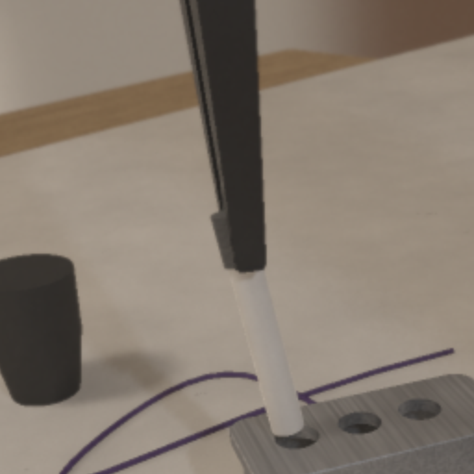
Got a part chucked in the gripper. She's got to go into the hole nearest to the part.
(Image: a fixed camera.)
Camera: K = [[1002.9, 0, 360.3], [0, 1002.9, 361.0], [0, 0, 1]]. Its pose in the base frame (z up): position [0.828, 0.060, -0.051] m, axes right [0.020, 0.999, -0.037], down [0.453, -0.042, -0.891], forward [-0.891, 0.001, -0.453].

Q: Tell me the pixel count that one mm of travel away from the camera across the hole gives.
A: 1.9

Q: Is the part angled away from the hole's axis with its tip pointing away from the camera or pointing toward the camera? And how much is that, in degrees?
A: toward, 6 degrees

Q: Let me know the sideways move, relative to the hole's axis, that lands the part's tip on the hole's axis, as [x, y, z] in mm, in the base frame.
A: [1.0, 2.1, 0.0]

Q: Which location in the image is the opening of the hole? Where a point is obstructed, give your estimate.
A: (296, 437)

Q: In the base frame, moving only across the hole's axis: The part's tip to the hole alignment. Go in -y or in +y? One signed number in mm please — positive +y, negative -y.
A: 2.1

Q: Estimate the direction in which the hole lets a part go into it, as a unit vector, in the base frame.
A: [0.00, 0.00, -1.00]

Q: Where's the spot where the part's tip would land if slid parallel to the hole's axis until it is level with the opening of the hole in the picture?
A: (289, 435)

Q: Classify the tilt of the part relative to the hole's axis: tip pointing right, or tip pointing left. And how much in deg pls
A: right, 9 degrees

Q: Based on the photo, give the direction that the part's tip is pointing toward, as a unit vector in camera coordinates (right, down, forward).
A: [0.21, 0.91, 0.36]

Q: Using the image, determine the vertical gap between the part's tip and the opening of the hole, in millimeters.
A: 1.9 mm

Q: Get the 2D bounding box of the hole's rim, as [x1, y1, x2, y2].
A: [274, 425, 319, 449]

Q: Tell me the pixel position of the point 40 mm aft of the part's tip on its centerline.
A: (251, 290)

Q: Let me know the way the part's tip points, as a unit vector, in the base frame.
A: [0.10, 0.17, -0.98]

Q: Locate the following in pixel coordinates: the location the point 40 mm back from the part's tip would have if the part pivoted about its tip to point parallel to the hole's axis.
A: (277, 292)

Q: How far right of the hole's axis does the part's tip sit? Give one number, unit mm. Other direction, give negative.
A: -2.0

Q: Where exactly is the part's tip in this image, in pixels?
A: (288, 429)
